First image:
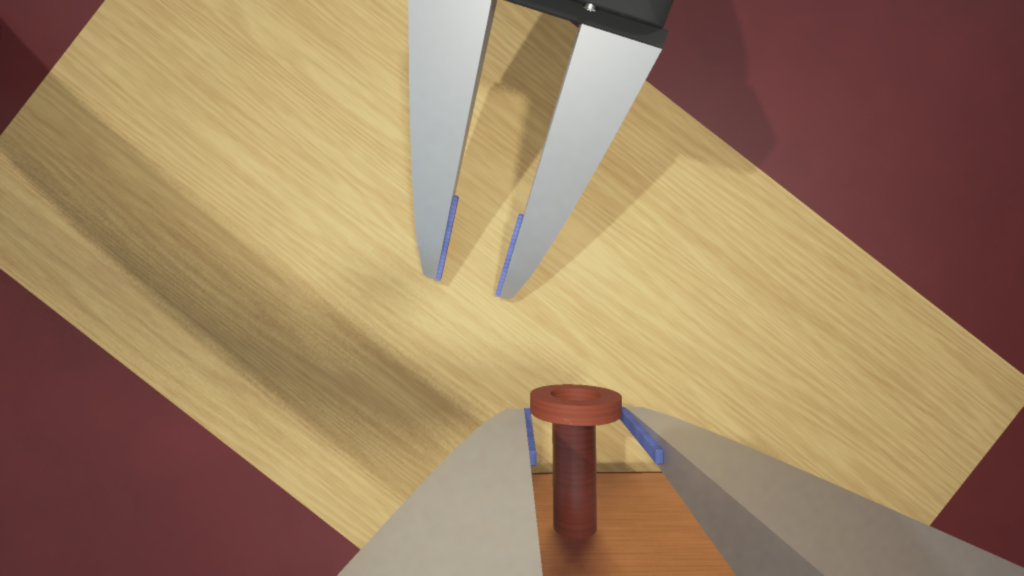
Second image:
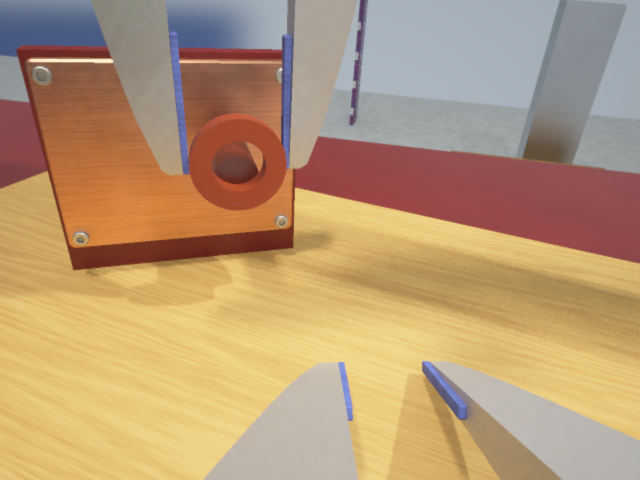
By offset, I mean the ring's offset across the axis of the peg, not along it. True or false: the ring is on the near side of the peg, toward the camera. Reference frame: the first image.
True
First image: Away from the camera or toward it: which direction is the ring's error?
Toward the camera.
